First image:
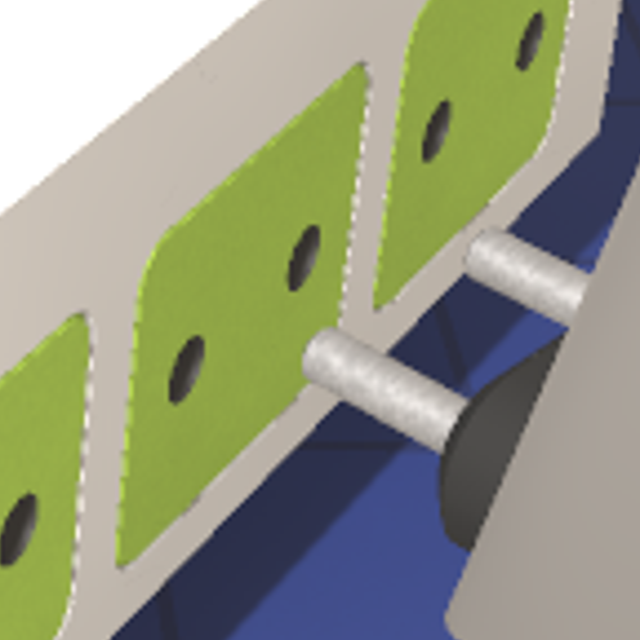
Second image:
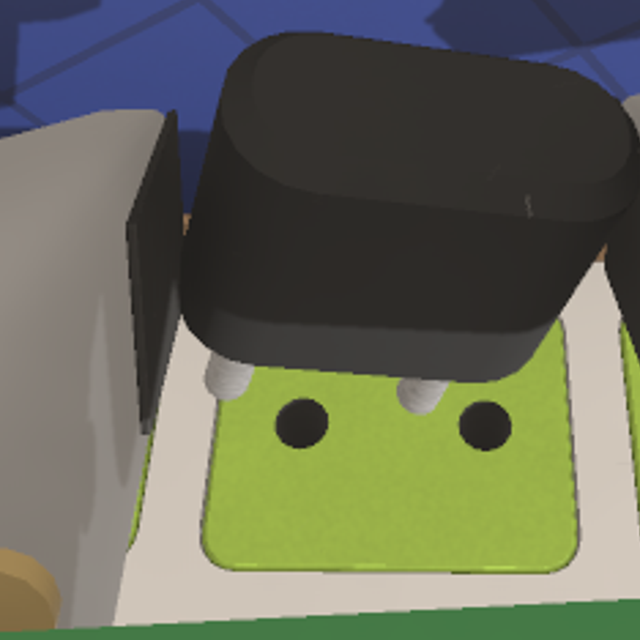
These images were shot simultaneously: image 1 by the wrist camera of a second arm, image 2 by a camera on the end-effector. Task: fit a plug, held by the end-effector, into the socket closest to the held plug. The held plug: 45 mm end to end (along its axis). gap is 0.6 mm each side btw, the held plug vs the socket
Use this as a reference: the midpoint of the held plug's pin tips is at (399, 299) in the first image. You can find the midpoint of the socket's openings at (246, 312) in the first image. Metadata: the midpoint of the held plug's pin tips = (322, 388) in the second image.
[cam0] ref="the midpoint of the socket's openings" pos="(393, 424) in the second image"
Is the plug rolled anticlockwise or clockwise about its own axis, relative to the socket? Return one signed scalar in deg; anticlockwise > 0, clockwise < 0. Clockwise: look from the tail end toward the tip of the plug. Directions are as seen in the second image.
+3.4
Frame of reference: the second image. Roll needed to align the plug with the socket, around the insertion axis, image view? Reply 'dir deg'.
cw 3.4
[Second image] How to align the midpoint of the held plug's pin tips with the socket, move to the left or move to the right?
Right
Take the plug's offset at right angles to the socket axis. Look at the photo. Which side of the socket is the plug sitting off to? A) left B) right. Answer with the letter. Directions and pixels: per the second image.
A
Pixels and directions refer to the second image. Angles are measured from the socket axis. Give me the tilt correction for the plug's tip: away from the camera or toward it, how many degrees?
Toward the camera, 1.8°
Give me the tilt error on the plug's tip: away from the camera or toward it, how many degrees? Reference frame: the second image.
Away from the camera, 1.8°
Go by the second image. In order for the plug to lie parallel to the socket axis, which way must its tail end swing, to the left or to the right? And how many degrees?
Left, 14.0°
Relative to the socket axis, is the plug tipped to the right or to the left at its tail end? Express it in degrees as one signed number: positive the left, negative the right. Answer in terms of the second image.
-14.0
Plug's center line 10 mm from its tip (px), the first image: (503, 354)
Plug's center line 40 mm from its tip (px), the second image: (429, 148)
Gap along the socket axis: 9 mm
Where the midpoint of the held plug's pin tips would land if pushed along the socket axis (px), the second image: (326, 433)
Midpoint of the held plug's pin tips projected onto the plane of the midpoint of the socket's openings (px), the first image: (289, 260)
